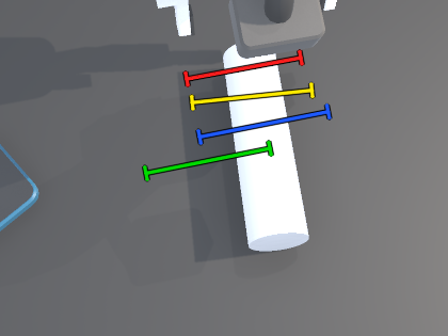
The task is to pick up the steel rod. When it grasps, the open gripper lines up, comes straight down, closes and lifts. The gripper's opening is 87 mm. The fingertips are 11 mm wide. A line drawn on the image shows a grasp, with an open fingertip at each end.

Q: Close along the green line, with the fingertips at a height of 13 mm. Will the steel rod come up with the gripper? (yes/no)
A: no
